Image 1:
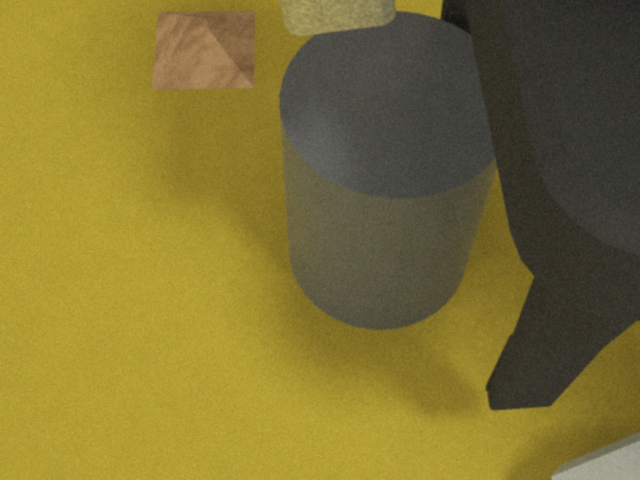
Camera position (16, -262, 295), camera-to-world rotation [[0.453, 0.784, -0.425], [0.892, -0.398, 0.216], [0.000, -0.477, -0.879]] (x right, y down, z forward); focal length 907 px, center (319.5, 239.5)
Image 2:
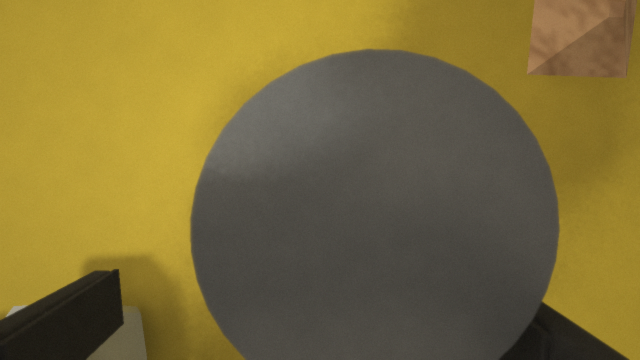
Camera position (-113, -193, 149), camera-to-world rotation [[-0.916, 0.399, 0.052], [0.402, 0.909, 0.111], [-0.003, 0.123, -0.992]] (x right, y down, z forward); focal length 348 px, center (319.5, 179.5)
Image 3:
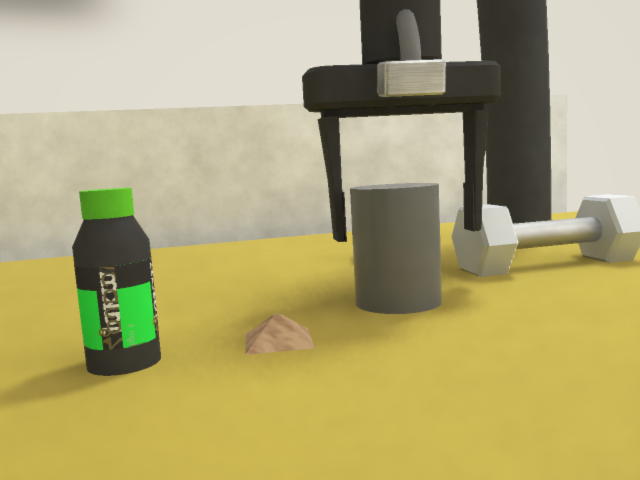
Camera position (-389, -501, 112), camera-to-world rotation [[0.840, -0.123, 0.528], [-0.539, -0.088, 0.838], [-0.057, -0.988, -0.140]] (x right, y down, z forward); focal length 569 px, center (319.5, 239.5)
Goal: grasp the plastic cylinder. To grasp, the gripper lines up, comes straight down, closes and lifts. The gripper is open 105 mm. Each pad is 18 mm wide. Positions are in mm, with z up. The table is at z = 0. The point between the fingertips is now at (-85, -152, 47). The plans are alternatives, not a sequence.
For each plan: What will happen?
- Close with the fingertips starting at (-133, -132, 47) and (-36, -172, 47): It slips out as the fingers close.
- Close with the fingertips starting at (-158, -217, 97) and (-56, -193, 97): The fingers miss it, and close on air.
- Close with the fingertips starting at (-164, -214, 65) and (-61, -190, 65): It slips out as the fingers close.
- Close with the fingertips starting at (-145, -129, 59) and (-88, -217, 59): It's held firmly, and lifts cleanly.
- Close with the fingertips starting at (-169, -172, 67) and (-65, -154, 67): It's held firmly, and lifts cleanly.
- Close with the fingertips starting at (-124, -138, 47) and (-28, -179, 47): A finger hits the plastic cylinder on the way in.
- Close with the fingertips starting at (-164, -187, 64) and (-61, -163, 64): It's held firmly, and lifts cleanly.
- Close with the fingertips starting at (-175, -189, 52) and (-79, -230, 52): It slips out as the fingers close.
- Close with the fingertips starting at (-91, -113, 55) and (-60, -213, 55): It slips out as the fingers close.
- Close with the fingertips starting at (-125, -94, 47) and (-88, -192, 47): A finger hits the plastic cylinder on the way in.
